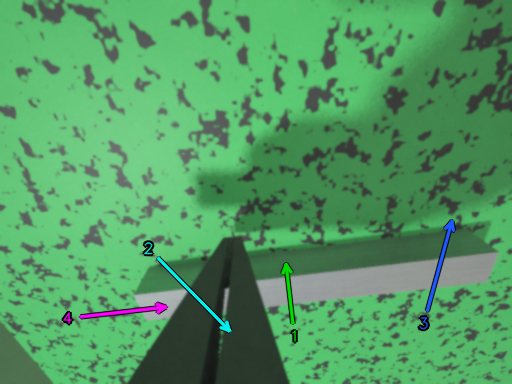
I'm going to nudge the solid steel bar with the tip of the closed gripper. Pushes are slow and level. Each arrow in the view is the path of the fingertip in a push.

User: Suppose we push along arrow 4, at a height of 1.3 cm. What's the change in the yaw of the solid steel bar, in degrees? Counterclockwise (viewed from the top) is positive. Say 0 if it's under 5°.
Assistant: 0
